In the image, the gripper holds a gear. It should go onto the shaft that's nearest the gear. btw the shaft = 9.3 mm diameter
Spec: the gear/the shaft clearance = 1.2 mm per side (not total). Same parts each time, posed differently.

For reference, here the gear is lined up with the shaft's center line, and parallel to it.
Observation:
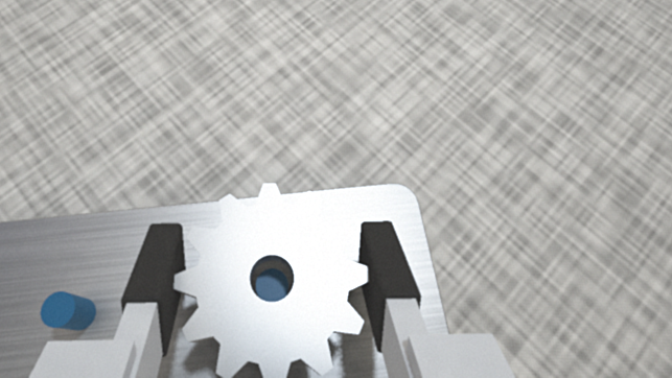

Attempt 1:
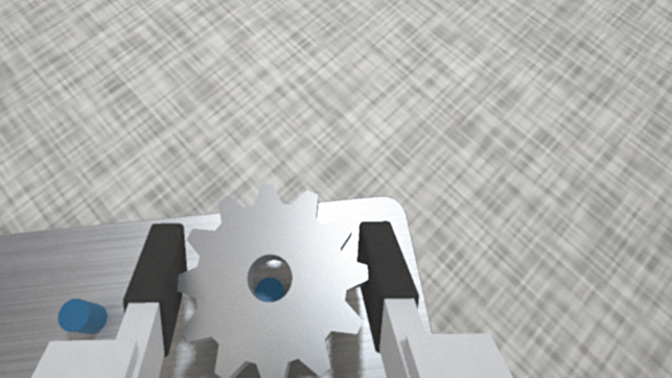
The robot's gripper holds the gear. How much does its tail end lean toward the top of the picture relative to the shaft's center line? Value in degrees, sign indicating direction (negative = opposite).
0
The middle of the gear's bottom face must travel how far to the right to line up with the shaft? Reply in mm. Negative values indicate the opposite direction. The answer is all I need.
-1.4
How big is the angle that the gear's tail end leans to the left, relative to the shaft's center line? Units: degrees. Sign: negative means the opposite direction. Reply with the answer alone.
7
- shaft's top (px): [269, 292]
